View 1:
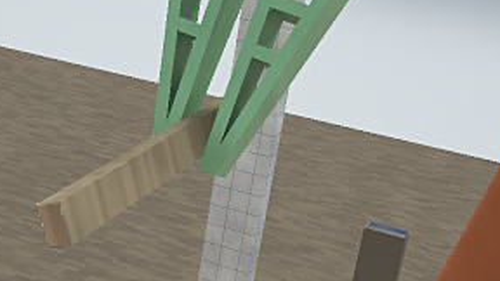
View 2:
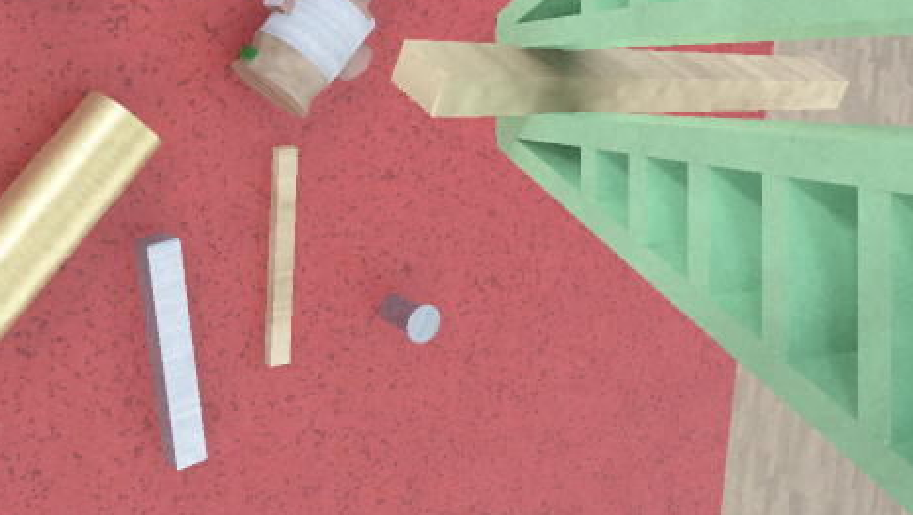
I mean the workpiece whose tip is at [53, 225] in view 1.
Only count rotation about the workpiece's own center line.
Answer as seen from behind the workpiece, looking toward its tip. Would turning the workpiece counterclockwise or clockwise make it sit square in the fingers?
Counterclockwise
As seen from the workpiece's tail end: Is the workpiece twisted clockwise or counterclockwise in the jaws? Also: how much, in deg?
29° clockwise
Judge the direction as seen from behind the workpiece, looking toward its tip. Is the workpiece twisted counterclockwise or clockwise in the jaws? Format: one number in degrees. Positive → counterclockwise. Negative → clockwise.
-29
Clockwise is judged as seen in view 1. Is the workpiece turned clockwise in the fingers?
No
